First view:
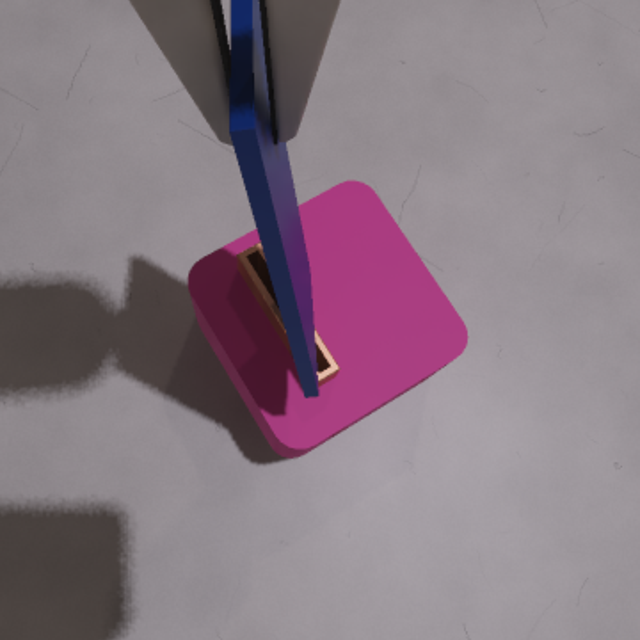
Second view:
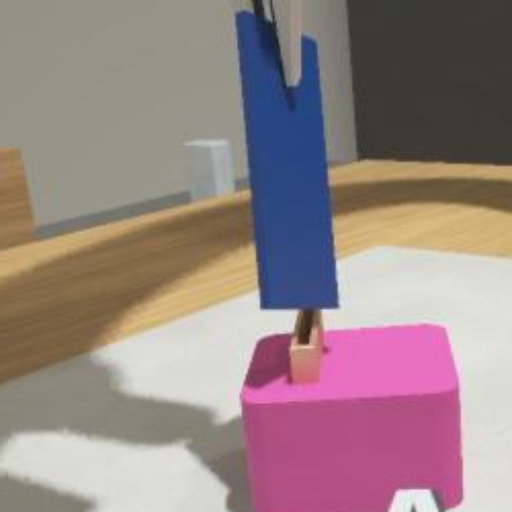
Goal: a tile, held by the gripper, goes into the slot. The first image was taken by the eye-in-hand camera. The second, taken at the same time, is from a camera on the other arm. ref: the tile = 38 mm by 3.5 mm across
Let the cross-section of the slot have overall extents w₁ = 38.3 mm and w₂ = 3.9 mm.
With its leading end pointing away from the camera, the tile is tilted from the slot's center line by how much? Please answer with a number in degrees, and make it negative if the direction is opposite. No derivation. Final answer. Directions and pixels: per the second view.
-20

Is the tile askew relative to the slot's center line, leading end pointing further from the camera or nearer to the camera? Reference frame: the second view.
Nearer

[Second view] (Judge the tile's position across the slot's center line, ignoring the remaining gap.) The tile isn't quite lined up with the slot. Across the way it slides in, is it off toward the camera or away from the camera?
toward

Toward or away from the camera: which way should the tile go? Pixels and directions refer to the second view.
Away from the camera

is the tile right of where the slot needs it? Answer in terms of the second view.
no

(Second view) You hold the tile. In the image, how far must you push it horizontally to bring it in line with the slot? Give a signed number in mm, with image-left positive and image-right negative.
-0.8 mm

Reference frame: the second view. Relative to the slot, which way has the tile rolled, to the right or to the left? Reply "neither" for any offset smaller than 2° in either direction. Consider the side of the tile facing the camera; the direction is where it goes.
Left
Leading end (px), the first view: [307, 331]
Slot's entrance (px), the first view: [288, 310]
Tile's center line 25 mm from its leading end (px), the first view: [295, 274]
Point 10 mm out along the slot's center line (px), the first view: [290, 299]
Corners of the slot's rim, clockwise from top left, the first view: [245, 256], [258, 249], [331, 366], [319, 373]
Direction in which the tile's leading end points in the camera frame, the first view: [0.15, 0.50, 0.85]
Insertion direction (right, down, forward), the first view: [-0.05, 0.24, 0.97]
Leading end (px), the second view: [302, 309]
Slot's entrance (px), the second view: [306, 324]
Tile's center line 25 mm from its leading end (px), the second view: [295, 227]
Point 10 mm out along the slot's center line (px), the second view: [303, 294]
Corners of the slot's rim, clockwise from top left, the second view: [303, 307], [315, 306], [309, 344], [296, 345]
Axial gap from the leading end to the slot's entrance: 8.0 mm
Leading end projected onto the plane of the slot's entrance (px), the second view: [304, 334]
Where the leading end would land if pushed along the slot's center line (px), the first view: [305, 338]
